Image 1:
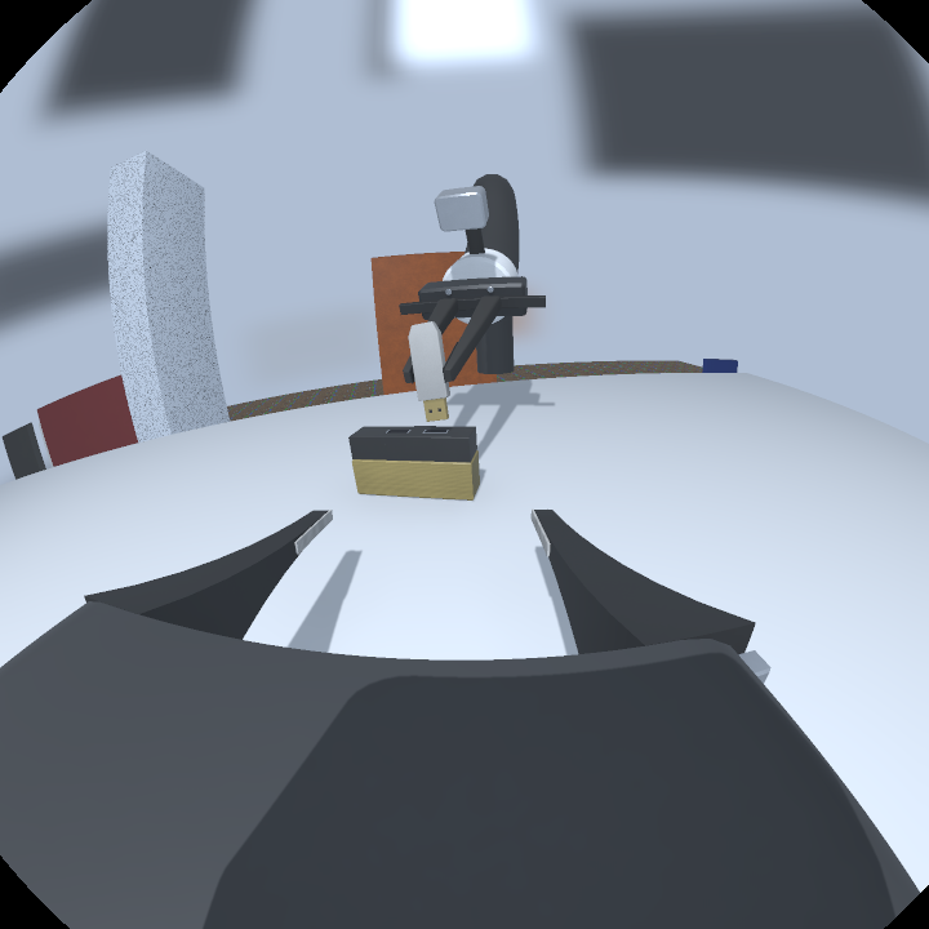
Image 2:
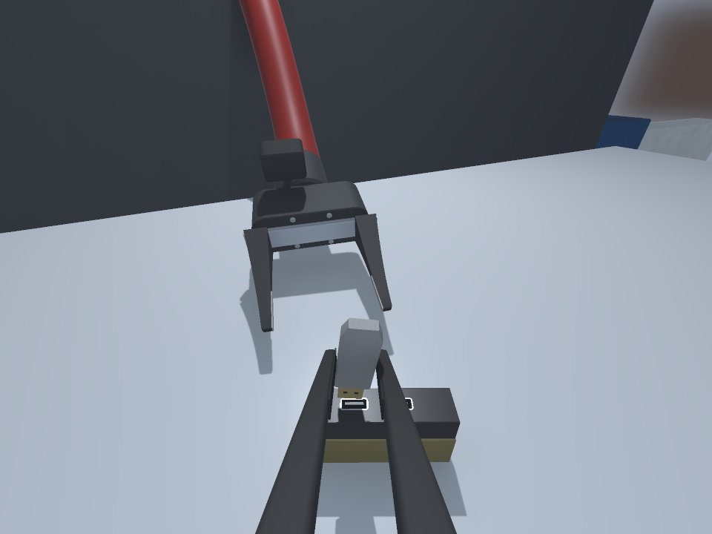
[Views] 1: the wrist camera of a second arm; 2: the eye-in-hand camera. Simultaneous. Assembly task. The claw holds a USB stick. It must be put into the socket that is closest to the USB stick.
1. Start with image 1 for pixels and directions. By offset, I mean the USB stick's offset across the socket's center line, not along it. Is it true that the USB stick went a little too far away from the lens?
No

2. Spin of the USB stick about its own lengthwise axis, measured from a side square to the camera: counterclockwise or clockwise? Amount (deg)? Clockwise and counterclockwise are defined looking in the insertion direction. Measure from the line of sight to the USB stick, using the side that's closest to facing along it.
Hard to tell from this view: somewhere between 38 deg clockwise and 10 deg clockwise. I'd look again from closer, or from another side.

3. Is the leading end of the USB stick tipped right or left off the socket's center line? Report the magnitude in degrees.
Right, 4 deg

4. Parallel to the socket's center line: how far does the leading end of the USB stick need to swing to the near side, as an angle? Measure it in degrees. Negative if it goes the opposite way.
-9
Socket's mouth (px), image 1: x=435, y=431
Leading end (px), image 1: x=437, y=420
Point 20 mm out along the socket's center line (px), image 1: x=432, y=396
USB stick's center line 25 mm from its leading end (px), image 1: x=430, y=375
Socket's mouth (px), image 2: x=354, y=404
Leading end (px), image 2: x=349, y=394
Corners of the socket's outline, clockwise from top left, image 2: x=341, y=399, x=366, y=399, x=367, y=408, x=341, y=408
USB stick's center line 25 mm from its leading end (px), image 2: x=355, y=365
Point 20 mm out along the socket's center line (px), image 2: x=354, y=378
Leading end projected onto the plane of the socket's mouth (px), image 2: x=349, y=402
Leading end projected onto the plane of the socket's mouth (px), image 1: x=439, y=431

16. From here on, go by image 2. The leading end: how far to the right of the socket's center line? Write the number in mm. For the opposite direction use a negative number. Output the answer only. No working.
-2.2

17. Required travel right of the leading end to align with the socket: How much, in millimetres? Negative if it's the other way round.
2.2
